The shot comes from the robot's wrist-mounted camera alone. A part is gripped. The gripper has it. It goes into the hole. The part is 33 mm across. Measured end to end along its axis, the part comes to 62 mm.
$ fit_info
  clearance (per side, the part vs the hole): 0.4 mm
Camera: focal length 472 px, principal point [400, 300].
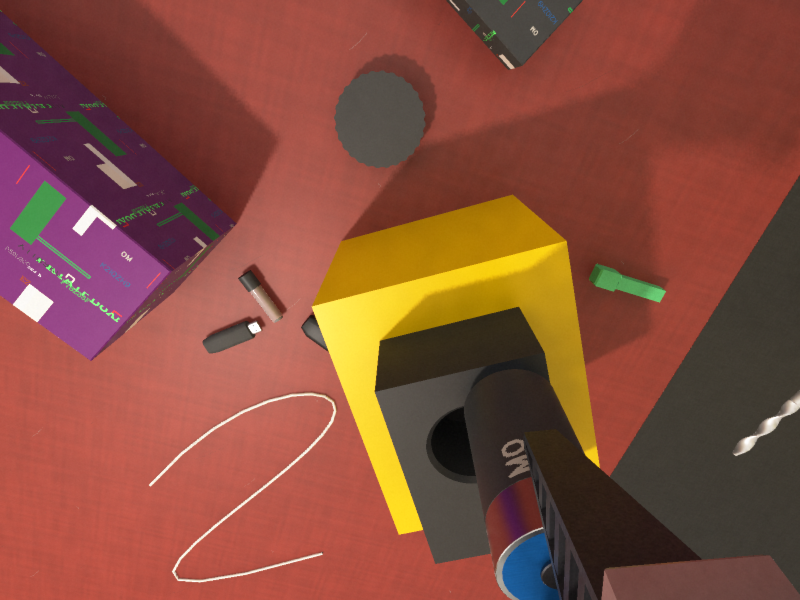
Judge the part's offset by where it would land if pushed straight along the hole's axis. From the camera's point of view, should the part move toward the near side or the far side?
Toward the far side.

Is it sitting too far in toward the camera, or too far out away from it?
Too far in toward the camera

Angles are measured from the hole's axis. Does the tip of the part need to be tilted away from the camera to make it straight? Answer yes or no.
yes

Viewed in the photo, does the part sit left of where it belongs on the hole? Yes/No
No
